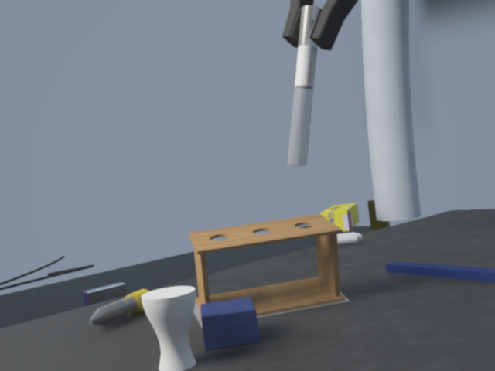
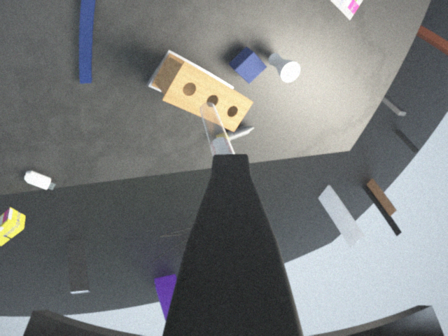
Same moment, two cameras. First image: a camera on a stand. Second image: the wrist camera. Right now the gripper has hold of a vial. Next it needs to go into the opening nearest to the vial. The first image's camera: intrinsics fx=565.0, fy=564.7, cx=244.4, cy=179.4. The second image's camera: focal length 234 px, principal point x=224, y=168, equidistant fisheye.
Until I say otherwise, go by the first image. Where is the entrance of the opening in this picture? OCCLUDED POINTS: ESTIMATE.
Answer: x=304, y=225
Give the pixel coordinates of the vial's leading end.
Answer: x=296, y=165
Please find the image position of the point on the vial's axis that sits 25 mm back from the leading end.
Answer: x=300, y=125
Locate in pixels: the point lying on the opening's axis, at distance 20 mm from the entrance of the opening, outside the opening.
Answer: x=302, y=194
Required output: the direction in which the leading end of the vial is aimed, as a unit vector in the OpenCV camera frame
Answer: [-0.09, 1.00, 0.00]
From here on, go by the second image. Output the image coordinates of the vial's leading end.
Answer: x=207, y=108
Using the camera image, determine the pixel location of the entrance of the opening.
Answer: x=189, y=89
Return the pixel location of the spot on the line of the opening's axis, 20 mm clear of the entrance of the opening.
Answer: x=198, y=96
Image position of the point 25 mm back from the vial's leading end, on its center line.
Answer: x=213, y=125
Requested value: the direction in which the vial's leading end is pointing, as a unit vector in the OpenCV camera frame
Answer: [-0.21, -0.64, 0.74]
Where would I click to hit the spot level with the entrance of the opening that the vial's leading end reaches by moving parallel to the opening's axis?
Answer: x=189, y=92
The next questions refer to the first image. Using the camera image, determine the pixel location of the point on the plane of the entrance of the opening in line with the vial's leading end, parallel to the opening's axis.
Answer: x=300, y=224
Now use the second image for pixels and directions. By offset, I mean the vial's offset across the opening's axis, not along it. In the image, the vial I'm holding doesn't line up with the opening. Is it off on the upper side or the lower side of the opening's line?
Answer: lower
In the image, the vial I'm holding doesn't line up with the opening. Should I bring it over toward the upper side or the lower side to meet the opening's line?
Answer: upper
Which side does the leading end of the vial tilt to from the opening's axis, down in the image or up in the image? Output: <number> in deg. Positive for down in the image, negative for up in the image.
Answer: -1
